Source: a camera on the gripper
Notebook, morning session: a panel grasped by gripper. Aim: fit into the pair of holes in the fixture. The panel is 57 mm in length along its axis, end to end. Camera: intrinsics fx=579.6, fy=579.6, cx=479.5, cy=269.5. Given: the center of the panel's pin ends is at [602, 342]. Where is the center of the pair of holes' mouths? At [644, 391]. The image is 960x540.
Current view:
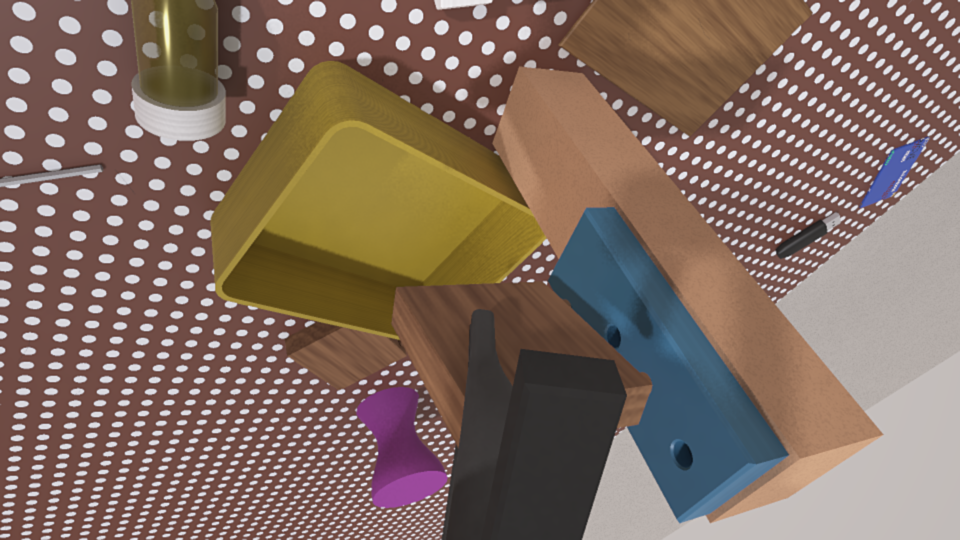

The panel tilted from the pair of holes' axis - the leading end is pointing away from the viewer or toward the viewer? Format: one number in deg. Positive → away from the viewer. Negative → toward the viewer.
1
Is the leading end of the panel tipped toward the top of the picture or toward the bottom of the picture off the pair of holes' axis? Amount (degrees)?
down, 1 degree
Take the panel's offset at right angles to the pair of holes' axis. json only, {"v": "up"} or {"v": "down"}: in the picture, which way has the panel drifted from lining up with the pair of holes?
{"v": "up"}
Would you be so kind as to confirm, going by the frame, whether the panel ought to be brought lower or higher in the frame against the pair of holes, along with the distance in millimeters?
Lower, 16.1 mm
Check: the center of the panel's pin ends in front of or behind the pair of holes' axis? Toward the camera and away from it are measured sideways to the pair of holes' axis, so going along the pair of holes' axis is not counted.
behind
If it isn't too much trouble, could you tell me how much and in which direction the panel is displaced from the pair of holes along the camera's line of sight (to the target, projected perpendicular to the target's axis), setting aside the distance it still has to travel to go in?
2.6 mm away from the camera
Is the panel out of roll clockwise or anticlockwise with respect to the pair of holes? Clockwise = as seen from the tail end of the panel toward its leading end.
anticlockwise
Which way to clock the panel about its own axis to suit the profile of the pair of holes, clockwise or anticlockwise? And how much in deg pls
clockwise, 20 degrees
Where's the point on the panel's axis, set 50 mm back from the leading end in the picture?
[450, 357]
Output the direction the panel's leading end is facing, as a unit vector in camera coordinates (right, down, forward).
[0.90, -0.02, 0.43]
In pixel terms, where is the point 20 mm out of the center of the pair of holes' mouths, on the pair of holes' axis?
[589, 401]
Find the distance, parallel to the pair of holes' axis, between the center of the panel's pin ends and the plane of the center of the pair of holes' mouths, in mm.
9.6 mm
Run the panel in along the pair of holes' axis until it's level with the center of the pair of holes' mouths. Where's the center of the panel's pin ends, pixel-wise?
[628, 339]
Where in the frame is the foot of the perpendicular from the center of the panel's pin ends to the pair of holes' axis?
[618, 396]
